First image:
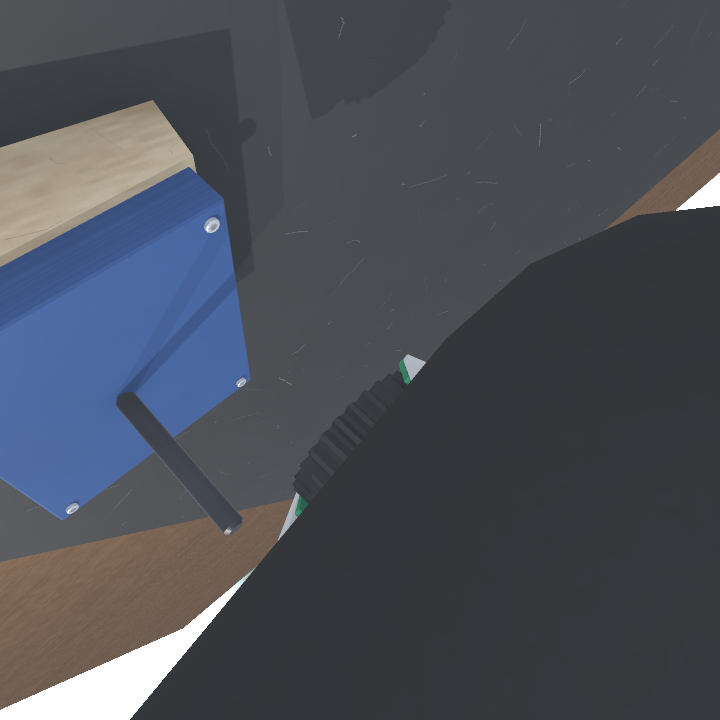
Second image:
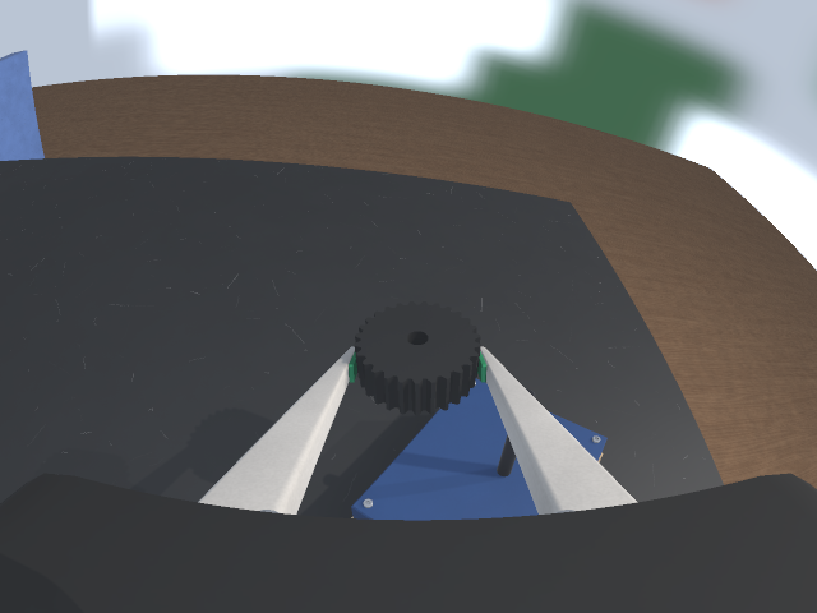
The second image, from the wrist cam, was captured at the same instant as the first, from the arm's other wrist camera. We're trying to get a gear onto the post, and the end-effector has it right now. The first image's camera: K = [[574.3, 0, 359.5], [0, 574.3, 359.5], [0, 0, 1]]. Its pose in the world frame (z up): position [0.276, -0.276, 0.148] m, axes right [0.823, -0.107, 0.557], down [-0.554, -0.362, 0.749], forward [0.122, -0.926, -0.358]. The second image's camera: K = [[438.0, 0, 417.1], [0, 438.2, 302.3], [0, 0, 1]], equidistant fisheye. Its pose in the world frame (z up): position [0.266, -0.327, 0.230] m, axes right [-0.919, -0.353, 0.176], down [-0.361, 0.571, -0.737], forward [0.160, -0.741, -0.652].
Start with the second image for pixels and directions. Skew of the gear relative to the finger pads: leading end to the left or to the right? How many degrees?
0 deg
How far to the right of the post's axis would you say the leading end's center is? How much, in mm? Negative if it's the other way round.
-43
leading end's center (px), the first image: (351, 431)
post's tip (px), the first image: (236, 528)
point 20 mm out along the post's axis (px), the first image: (281, 582)
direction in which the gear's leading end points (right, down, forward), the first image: [-0.71, -0.63, 0.29]
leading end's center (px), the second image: (417, 369)
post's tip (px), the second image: (527, 393)
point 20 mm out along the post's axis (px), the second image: (538, 355)
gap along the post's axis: 5 mm
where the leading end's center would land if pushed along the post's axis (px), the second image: (417, 378)
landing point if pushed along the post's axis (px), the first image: (339, 419)
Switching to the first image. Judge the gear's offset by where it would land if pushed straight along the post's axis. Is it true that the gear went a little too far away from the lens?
No
